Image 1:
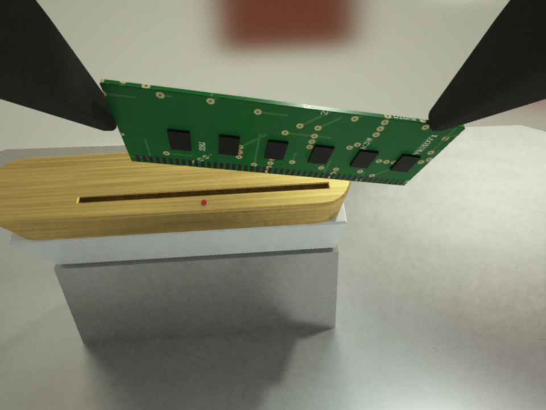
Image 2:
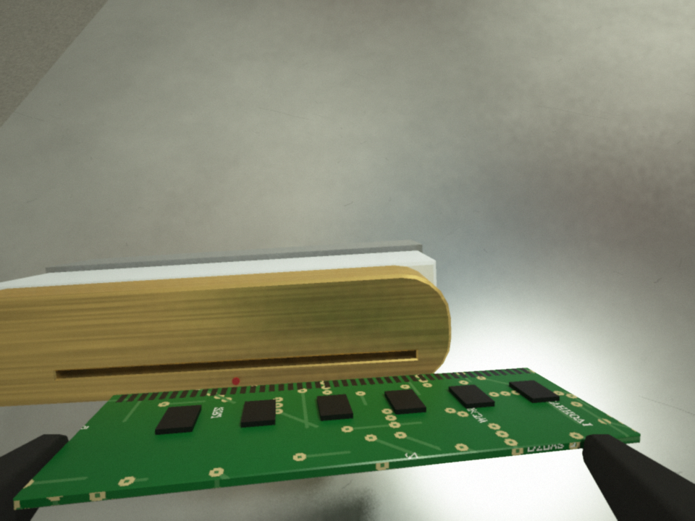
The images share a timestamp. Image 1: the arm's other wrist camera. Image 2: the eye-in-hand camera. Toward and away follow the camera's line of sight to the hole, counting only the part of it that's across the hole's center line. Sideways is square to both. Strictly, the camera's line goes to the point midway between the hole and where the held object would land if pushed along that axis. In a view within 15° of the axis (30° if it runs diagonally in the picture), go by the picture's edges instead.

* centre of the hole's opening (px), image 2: (234,365)
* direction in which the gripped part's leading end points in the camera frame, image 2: [-0.17, -0.09, 0.98]
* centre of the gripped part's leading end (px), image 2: (338,382)
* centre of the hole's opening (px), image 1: (204,192)
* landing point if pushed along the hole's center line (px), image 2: (339,362)
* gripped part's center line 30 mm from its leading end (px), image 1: (297,110)
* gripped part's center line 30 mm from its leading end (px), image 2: (366,460)

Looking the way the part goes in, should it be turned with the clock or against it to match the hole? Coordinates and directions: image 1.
Against it

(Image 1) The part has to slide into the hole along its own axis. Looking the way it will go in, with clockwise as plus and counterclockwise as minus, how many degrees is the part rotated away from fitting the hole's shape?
+4°
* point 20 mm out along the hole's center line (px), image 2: (206,401)

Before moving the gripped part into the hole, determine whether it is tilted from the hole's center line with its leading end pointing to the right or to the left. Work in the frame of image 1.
left

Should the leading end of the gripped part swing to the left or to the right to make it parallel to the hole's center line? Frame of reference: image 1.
right
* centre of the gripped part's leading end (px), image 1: (276,172)
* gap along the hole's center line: 1.26 cm
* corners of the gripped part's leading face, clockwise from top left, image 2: (126,393), (517,367), (517,373), (126,401)
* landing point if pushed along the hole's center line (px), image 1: (276,190)
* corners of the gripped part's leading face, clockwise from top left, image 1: (140,158), (396,181), (397,185), (139,162)
